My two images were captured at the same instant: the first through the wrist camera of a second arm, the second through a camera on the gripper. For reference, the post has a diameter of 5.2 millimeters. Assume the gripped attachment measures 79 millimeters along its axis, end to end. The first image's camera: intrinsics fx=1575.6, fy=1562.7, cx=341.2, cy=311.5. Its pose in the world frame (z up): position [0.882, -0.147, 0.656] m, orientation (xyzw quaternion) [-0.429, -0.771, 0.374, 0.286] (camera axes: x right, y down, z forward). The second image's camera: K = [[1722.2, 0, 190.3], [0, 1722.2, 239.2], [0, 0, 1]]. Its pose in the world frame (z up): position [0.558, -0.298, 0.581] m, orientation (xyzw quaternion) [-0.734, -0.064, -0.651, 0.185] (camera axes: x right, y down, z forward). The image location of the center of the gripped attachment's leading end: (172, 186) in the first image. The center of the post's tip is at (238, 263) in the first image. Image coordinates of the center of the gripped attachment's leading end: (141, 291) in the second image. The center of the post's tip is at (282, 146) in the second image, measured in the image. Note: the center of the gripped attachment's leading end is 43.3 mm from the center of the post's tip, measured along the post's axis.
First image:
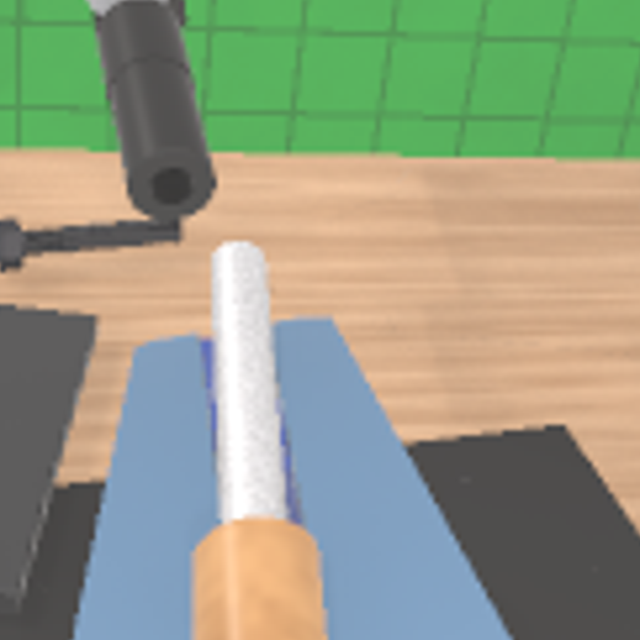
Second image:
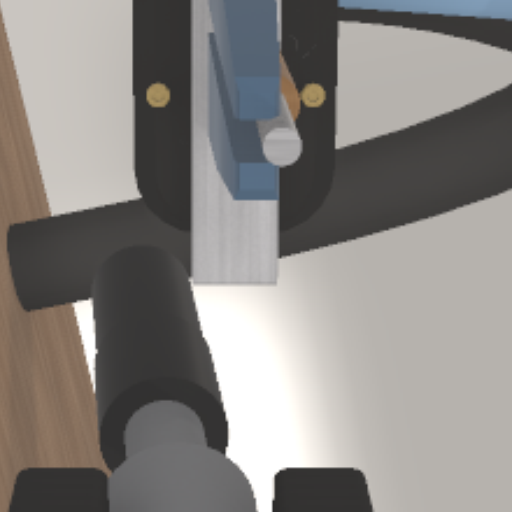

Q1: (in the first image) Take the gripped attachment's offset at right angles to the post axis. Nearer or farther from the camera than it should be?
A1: farther
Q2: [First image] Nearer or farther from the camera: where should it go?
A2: nearer
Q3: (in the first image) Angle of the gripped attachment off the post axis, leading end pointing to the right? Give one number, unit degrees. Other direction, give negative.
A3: 7
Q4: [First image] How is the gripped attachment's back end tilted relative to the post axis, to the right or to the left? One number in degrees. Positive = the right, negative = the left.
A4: -7
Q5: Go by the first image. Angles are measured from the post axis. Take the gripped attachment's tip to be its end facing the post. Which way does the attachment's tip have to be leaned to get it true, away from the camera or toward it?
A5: Toward
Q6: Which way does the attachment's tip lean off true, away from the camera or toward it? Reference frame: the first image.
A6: Away
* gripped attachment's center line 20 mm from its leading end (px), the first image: (152, 98)
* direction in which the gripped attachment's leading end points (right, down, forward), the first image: [0.21, 0.65, -0.73]
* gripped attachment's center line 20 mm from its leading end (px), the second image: (152, 363)
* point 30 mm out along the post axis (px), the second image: (295, 190)
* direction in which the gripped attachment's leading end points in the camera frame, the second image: [-0.08, -0.33, 0.94]
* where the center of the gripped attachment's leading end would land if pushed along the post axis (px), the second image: (150, 210)
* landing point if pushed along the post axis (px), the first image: (172, 414)
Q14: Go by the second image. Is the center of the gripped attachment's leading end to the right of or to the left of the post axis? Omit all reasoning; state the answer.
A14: left
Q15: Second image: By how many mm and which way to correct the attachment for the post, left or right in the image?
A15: 17.8 mm right
